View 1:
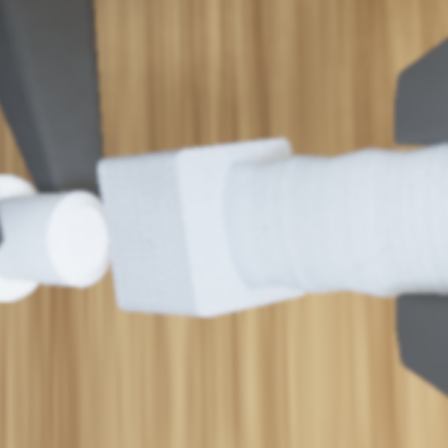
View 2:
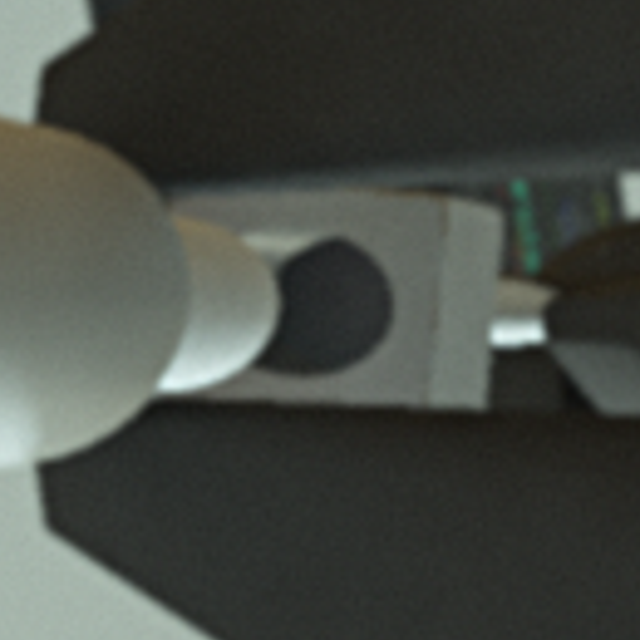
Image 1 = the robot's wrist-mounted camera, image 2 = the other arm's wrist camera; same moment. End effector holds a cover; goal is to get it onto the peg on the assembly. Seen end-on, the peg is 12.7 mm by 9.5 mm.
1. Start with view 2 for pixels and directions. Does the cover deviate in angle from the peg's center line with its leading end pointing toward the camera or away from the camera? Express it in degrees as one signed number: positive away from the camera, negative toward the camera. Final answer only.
0

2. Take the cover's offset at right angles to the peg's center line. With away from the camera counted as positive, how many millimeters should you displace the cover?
2 mm

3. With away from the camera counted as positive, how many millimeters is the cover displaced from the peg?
-2 mm

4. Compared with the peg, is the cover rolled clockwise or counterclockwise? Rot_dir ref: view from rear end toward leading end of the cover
counterclockwise

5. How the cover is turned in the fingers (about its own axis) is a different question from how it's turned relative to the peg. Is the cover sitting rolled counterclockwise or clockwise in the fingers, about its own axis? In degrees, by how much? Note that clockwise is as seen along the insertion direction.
counterclockwise, 8°

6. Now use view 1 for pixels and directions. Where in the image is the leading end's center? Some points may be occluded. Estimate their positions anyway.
[162, 227]

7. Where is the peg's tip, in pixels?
[88, 239]

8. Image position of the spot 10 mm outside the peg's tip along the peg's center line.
[123, 239]

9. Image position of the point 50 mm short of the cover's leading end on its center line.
[428, 222]

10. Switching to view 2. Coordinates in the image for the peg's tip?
[179, 304]

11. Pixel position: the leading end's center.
[296, 301]

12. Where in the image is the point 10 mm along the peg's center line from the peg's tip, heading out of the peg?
[229, 307]

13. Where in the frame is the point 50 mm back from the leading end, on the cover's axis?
[457, 308]

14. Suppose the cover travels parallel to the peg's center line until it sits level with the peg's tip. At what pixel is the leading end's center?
[206, 295]

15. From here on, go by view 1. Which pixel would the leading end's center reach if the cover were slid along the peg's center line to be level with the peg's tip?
[90, 227]
